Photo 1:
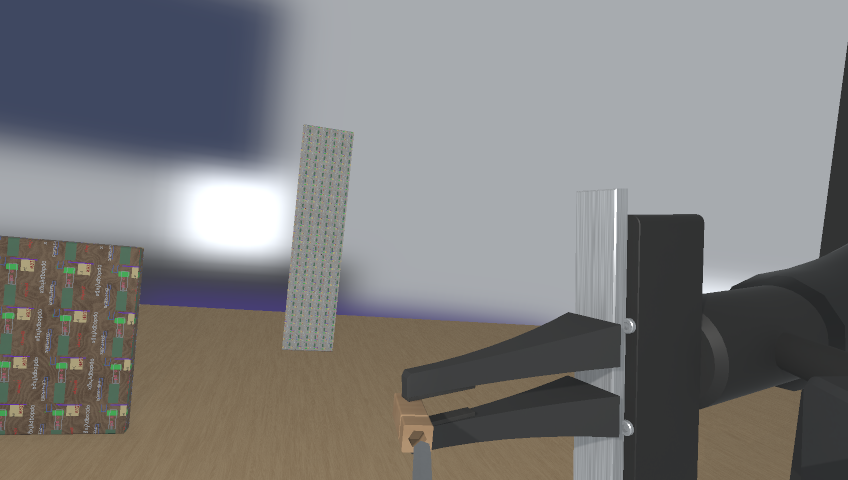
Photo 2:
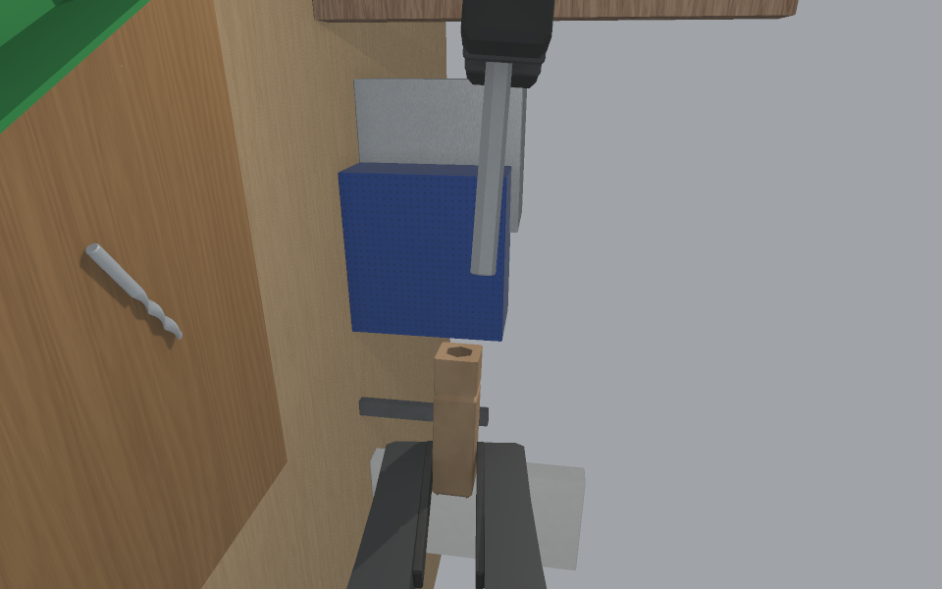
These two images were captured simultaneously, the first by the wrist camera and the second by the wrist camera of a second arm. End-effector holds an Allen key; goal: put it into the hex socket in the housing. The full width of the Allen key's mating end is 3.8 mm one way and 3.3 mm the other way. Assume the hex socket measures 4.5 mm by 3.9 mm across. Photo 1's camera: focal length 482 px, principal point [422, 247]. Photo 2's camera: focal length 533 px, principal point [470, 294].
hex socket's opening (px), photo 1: [417, 438]
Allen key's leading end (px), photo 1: [422, 449]
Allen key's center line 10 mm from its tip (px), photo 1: [422, 471]
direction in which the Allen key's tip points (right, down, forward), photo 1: [0.00, 0.00, 1.00]
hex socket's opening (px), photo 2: [459, 351]
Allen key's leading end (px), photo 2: [482, 274]
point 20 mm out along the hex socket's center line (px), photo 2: [463, 222]
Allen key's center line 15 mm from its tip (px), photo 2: [490, 172]
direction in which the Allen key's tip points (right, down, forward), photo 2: [-0.07, 0.99, 0.13]
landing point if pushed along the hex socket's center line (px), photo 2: [479, 350]
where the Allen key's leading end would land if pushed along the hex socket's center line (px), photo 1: [414, 426]

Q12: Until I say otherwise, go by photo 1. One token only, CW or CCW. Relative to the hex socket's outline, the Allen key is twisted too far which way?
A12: CW

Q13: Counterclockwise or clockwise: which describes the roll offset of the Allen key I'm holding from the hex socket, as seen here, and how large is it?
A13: Clockwise, 14°.

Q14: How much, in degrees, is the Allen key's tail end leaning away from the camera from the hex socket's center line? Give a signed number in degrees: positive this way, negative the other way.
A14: -4

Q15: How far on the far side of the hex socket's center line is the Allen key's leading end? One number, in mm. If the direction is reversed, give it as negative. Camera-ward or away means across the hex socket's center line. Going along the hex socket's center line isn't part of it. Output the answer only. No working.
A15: -3.2

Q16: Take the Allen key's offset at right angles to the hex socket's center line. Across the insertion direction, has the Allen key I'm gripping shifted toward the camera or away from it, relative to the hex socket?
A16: It has shifted toward the camera.

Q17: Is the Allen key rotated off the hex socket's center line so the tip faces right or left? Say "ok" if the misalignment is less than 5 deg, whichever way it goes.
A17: right

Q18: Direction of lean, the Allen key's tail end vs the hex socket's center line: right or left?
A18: left
